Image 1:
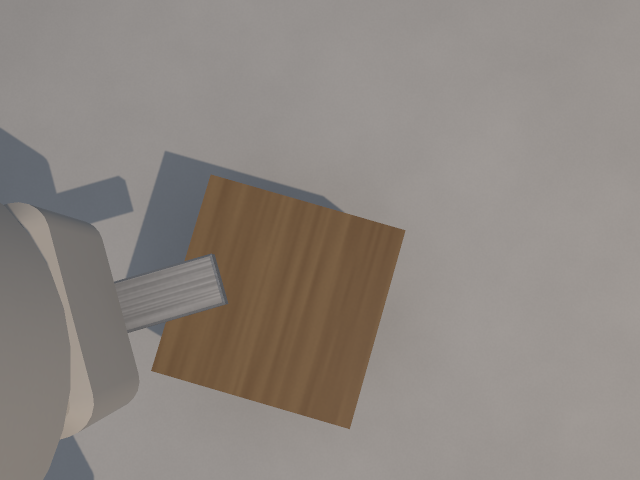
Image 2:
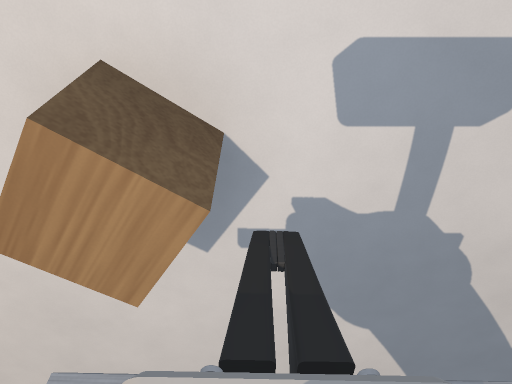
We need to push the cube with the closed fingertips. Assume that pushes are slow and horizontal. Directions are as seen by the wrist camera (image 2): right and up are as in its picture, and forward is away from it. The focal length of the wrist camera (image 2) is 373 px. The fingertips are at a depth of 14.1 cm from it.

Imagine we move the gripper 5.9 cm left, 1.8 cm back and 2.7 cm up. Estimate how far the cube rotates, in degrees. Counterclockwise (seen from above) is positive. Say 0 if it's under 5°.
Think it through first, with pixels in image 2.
The push goes from (275, 234) to (99, 159).
In image 2, it goes mostly left.
The center of mass is at (118, 182). Projected to the push's height, it's at (100, 214).
The push's line passes above the center of mass.
Pushing left, above the center of mass, turns it counterclockwise.
Answer: 45

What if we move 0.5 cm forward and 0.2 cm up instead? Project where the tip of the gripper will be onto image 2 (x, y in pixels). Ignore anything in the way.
(275, 227)

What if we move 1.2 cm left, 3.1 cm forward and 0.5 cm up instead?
(247, 215)

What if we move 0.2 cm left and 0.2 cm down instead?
(270, 239)
